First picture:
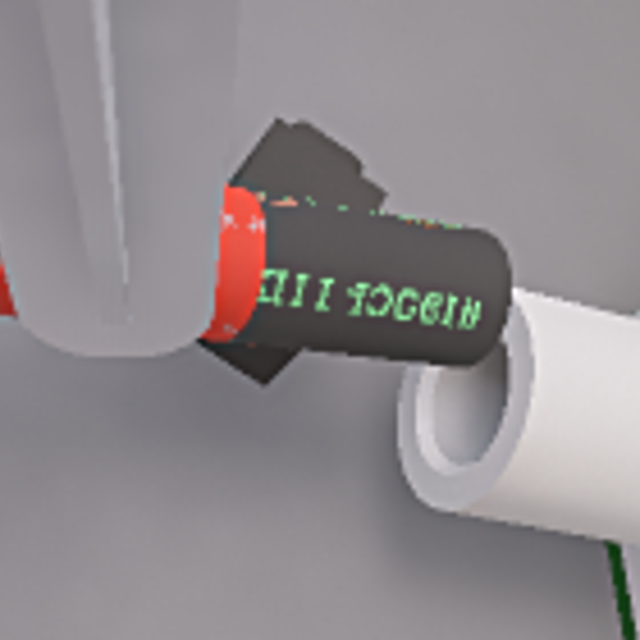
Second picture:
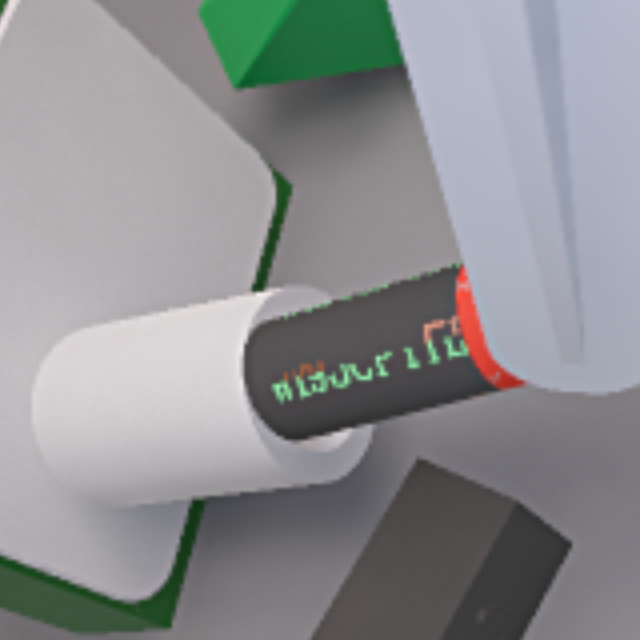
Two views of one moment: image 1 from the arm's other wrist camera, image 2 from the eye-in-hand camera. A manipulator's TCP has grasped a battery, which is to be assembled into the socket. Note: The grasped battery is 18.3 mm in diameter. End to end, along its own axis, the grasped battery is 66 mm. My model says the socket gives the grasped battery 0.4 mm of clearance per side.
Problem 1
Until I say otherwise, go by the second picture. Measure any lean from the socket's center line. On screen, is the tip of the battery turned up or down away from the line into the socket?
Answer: down

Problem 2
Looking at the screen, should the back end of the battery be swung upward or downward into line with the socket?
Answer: downward

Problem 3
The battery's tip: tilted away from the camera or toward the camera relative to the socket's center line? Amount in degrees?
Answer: toward, 4°

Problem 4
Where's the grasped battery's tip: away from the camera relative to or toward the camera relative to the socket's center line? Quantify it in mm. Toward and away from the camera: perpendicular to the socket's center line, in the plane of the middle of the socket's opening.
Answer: toward, 14.1 mm
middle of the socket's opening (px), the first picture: (460, 395)
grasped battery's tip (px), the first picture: (469, 299)
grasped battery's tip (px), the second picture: (284, 381)
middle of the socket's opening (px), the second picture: (315, 383)
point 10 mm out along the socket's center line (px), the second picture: (366, 375)
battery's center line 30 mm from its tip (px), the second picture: (461, 332)
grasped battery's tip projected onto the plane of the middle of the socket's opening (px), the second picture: (252, 386)
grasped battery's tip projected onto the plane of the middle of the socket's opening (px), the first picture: (507, 308)
